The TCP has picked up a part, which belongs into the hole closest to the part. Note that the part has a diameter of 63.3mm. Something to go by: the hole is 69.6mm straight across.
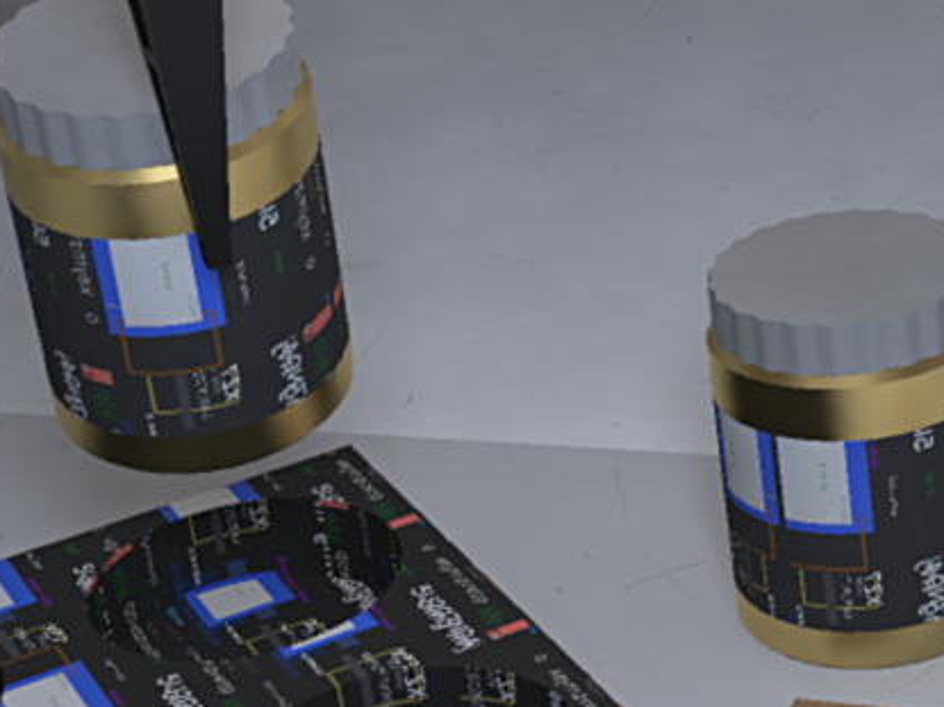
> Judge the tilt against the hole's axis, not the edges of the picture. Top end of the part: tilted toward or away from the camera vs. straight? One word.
toward
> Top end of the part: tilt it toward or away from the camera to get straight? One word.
away
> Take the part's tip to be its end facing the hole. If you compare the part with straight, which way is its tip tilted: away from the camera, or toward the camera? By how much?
Away from the camera, 9.6 degrees
